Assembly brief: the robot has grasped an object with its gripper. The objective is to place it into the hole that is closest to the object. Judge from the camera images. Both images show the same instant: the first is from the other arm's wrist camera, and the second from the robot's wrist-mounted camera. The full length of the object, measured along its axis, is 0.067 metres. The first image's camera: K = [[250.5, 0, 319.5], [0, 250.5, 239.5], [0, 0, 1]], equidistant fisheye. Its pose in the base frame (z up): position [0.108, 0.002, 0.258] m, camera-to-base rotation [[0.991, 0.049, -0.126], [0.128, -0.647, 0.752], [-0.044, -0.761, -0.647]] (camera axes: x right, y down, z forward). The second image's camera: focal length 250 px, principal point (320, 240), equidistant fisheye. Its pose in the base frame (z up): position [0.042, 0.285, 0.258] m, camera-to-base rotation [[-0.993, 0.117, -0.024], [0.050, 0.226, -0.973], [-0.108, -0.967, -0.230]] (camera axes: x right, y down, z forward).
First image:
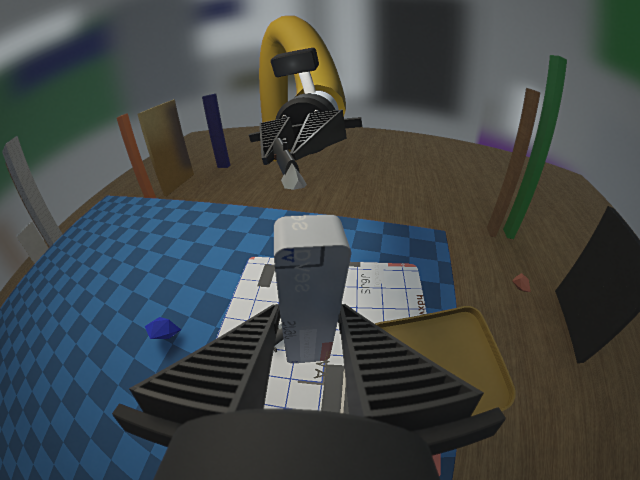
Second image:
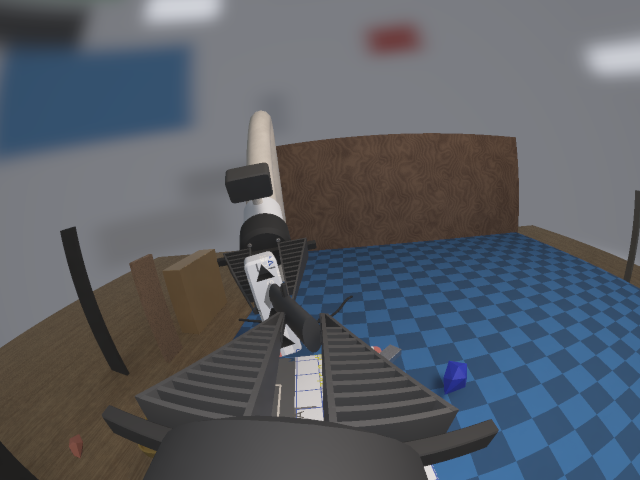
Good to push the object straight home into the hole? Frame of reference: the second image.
No. Swing the object's back end 10.0° left, pivoting on its tip. Turn it 2.7° counterclockwise, as seen from its back end. Move the object 3 mm farther from the camera. Then push it straight in.
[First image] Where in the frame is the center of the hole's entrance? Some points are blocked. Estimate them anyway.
(305, 237)
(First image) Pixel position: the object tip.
(298, 185)
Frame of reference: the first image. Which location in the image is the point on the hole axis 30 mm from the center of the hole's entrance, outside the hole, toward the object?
(300, 202)
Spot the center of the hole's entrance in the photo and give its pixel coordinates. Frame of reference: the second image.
(264, 274)
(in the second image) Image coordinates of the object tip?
(269, 289)
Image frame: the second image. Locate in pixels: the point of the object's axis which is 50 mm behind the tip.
(297, 320)
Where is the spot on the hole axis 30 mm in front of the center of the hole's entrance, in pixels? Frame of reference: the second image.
(268, 286)
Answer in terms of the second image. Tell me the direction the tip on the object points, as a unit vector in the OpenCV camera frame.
[-0.47, -0.14, 0.87]
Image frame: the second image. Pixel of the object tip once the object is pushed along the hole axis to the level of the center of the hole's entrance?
(263, 271)
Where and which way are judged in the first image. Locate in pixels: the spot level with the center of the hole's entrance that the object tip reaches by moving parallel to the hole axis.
(305, 232)
